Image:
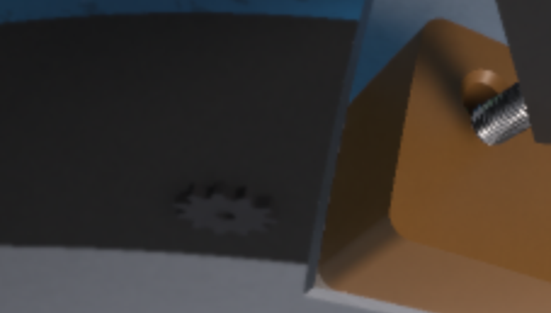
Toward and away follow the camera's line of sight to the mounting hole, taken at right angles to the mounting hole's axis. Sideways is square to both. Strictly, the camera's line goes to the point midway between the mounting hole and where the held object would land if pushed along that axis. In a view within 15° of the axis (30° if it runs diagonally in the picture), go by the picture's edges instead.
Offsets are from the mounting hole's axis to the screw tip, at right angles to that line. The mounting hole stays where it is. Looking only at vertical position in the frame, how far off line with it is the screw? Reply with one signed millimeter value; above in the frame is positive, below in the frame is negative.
-4 mm

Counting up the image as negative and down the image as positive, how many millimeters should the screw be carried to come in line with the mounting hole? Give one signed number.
-4 mm

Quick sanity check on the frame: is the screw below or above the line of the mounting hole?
Below

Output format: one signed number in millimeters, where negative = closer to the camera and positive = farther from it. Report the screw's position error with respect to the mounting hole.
-5

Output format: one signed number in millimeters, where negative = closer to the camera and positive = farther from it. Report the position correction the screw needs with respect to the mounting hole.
5

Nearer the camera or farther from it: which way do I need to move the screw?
Farther from it.
